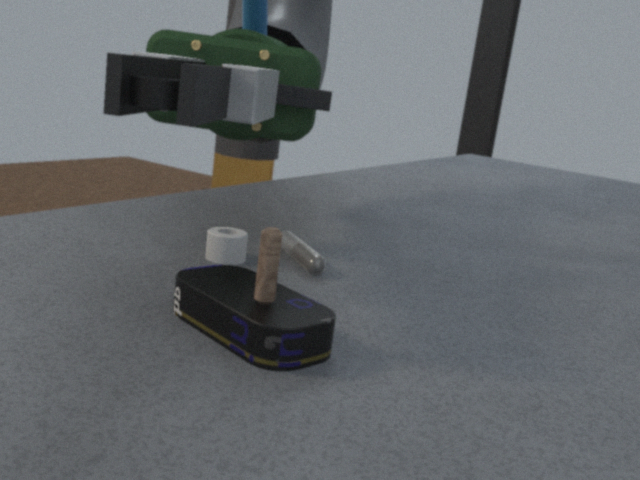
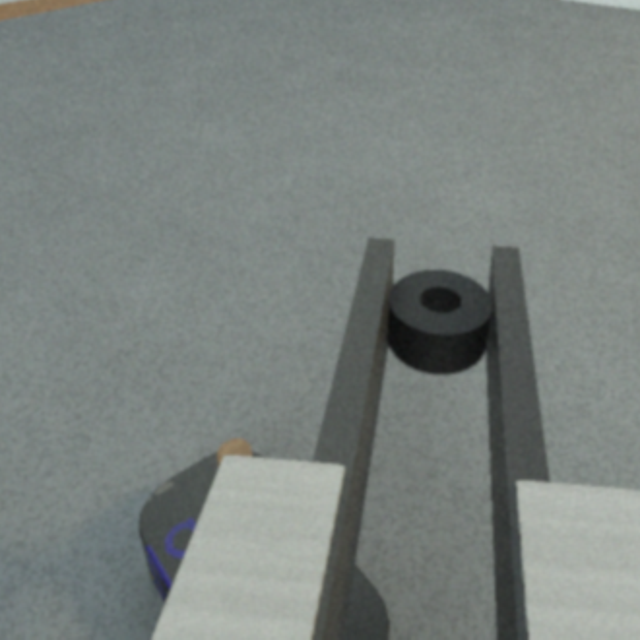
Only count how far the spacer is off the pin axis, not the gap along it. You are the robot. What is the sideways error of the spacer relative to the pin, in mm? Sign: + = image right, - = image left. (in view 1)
-43 mm
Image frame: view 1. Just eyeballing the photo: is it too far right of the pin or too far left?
It's too far left.
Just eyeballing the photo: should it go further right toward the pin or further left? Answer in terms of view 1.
It should go further right.
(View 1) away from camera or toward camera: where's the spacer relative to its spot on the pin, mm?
away from camera, 10 mm
